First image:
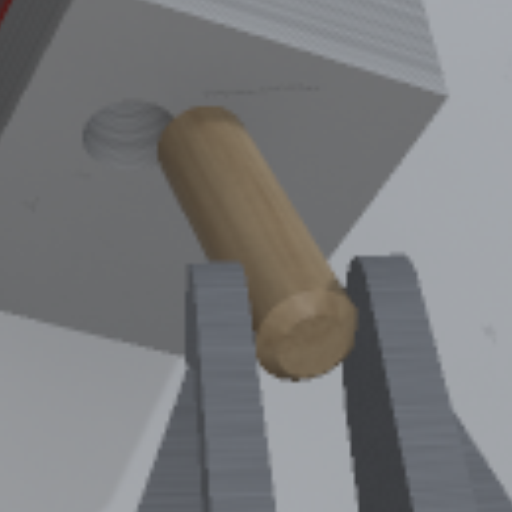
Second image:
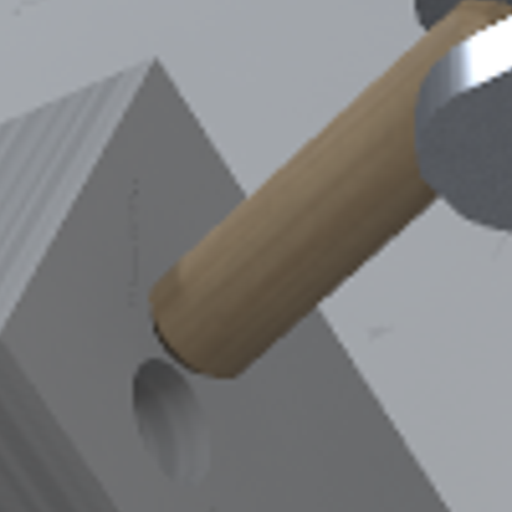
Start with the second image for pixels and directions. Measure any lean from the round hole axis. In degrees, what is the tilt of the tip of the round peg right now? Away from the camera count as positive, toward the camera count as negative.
+4°

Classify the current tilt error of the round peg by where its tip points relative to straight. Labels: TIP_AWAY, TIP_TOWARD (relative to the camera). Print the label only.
TIP_AWAY

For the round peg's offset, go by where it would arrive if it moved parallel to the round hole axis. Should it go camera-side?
Yes.

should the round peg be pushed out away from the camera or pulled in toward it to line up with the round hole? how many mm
pulled in toward the camera, 3 mm

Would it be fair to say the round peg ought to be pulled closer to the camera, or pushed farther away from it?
pulled

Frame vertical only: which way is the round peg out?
Toward the top

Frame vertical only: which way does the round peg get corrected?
Toward the bottom

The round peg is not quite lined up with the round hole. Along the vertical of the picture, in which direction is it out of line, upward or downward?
Upward

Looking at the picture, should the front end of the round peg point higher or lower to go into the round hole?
higher

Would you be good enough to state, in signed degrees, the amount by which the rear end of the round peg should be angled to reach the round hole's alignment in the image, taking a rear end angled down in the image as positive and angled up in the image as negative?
+18°

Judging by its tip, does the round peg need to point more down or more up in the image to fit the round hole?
up
